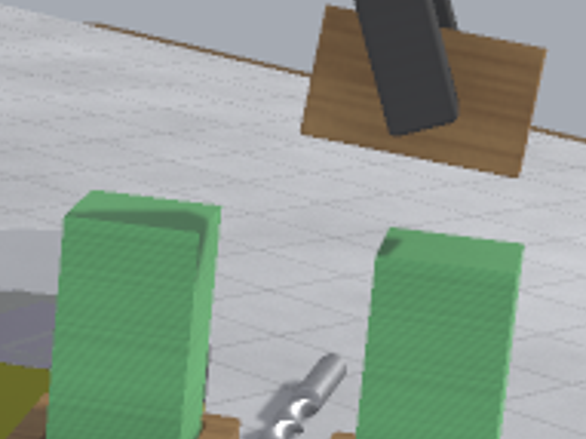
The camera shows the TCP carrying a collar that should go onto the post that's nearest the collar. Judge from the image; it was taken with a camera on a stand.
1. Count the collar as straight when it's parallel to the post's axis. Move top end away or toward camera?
toward
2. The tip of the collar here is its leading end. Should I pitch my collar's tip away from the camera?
Yes.
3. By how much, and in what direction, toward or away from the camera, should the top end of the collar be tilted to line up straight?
8° toward the camera
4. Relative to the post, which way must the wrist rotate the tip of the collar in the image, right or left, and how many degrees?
Right, 5 degrees
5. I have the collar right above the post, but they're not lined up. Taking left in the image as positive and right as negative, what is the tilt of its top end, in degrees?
-5°
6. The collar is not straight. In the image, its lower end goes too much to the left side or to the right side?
left
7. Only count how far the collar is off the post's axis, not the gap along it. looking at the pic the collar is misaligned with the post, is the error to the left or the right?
to the left
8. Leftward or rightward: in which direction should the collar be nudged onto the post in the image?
Rightward
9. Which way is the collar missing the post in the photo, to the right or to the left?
It's missing it to the left.
